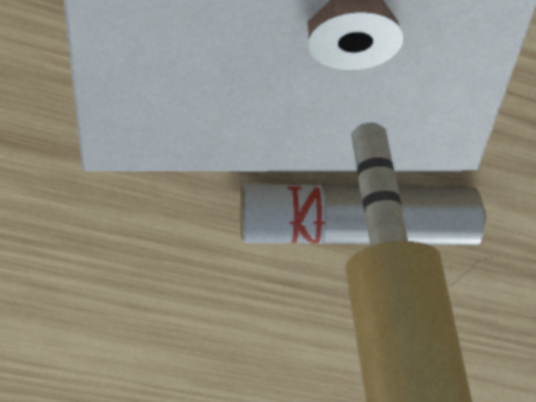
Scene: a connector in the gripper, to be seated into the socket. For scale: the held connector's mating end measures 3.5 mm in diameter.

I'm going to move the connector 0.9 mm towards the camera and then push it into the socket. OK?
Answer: No. That move goes the wrong way. Swing the connector's tail end 2.6° left, pivoting on its leading end. Move the connector 0.9 mm away from the camera. Then slide it straight in.
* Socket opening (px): (355,42)
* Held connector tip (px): (367,129)
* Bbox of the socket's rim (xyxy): [337, 30, 373, 52]
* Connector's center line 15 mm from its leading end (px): (394,274)
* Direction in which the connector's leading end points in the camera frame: [-0.05, -0.73, 0.69]
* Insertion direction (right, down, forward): [-0.01, -0.72, 0.69]
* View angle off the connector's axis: 58.6°
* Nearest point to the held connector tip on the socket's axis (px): (367,134)
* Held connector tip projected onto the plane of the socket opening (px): (355,36)
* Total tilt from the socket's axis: 2.6°
